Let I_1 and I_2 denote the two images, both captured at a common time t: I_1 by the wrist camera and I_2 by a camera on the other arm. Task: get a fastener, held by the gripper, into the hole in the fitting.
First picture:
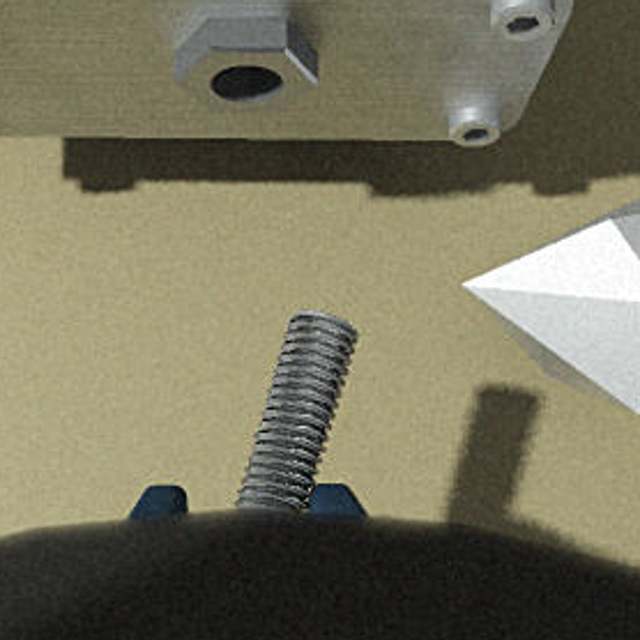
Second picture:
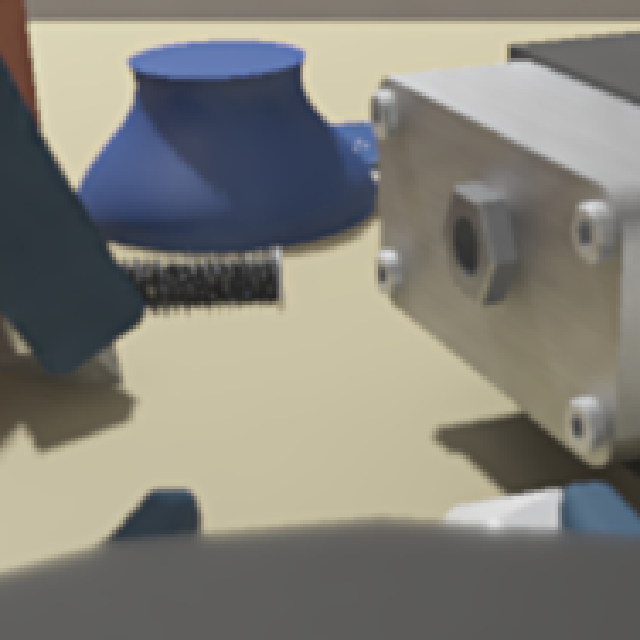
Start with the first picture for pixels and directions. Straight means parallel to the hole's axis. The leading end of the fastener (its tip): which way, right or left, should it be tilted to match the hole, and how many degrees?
Left, 17°

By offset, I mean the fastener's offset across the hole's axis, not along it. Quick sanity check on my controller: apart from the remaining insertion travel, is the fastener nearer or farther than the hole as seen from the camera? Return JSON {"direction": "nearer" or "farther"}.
{"direction": "nearer"}

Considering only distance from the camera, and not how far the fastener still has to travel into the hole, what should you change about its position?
Move it farther from the camera

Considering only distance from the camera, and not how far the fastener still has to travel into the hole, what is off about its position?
It is too close to the camera

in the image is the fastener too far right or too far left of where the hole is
too far right
